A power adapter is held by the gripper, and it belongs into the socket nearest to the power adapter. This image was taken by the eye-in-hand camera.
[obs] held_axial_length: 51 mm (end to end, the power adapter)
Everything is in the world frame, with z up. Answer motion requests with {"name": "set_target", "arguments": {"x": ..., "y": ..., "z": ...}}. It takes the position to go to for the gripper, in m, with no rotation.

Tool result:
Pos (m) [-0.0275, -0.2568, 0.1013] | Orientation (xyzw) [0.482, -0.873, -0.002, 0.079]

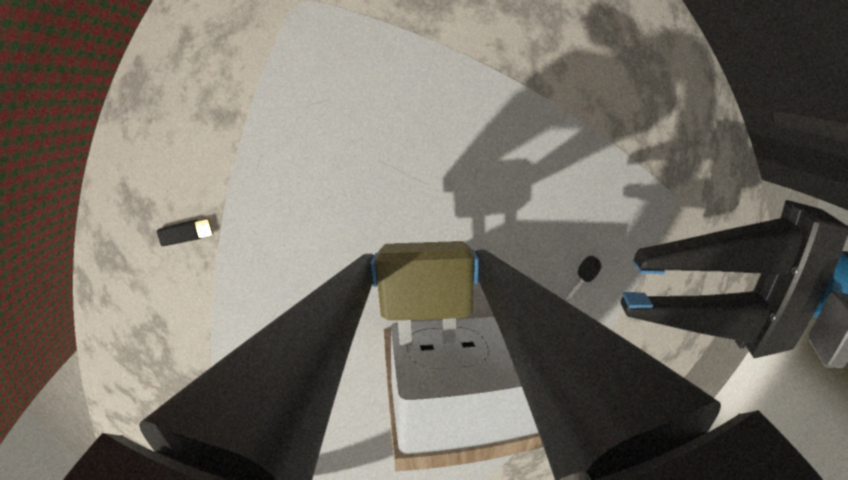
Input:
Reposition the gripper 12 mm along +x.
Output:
{"name": "set_target", "arguments": {"x": -0.0155, "y": -0.2568, "z": 0.1013}}
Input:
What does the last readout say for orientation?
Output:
[0.482, -0.873, -0.002, 0.079]
